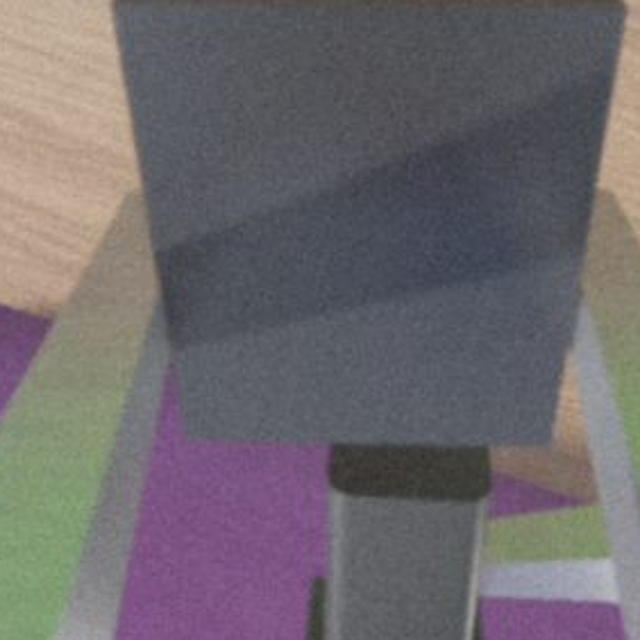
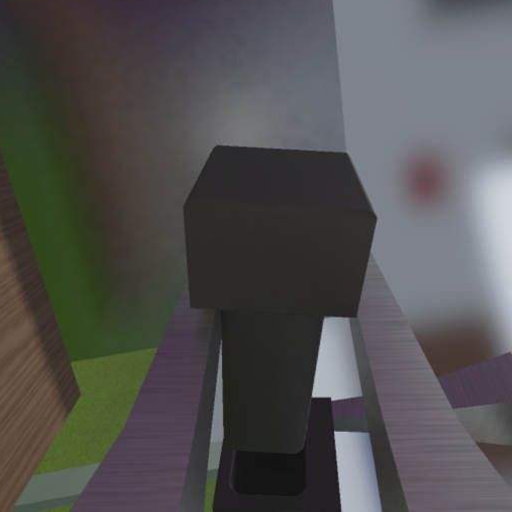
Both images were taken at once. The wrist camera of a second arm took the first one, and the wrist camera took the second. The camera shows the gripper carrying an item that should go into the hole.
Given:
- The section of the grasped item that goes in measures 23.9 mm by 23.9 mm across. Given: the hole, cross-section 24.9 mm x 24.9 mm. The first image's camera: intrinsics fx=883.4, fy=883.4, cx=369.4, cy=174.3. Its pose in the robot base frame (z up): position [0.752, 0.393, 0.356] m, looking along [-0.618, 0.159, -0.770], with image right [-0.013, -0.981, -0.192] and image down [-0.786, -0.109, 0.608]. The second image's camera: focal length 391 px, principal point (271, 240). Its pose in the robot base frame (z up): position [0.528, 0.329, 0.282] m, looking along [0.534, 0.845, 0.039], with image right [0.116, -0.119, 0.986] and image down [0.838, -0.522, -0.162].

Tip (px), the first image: (409, 436)
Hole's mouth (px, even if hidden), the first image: (400, 303)
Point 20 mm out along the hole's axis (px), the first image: (397, 405)
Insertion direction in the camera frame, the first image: [0.00, -0.83, -0.56]
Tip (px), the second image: (265, 414)
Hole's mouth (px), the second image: (269, 456)
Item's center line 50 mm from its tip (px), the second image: (273, 286)
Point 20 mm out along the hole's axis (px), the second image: (266, 422)
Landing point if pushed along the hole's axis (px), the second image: (268, 461)
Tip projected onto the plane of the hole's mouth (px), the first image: (414, 303)
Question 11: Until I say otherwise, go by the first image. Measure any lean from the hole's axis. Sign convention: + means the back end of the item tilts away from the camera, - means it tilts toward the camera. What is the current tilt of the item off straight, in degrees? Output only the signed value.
-5
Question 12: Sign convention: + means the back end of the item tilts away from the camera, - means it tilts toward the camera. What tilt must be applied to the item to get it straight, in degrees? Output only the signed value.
+5
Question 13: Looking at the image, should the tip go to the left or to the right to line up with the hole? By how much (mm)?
Left, 2.0 mm
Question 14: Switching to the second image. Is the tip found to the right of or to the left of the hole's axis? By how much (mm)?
Left, 0.3 mm
